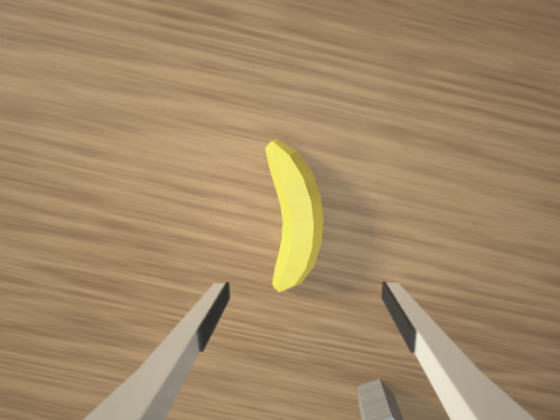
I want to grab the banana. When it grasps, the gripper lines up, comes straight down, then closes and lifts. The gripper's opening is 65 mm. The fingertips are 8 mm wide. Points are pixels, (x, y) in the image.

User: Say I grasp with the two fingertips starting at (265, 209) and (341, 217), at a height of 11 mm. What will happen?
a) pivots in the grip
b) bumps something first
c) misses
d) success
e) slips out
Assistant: d
